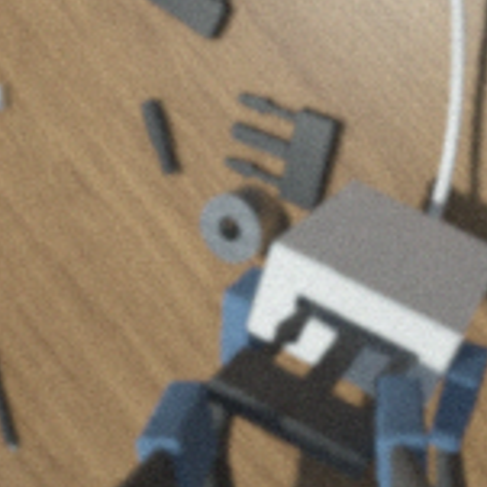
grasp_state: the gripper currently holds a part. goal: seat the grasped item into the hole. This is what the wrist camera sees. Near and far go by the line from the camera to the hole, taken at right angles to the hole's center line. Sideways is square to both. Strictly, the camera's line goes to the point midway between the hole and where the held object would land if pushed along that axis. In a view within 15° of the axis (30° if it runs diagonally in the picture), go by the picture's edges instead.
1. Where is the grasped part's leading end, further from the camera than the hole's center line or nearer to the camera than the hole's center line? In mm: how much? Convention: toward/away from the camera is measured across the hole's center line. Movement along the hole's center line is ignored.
further, 0.3 mm

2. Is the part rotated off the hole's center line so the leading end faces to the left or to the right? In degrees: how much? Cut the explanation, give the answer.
left, 0.1 degrees

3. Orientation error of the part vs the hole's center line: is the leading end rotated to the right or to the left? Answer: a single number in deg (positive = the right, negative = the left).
-0.1

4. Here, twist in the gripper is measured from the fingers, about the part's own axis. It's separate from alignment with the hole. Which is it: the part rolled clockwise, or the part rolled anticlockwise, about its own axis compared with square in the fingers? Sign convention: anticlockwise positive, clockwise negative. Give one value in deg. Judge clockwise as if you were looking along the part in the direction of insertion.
-23.0
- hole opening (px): (355, 331)
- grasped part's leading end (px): (353, 337)
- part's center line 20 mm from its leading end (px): (324, 375)
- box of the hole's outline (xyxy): [291, 291, 421, 370]
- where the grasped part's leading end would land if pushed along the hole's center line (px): (357, 333)
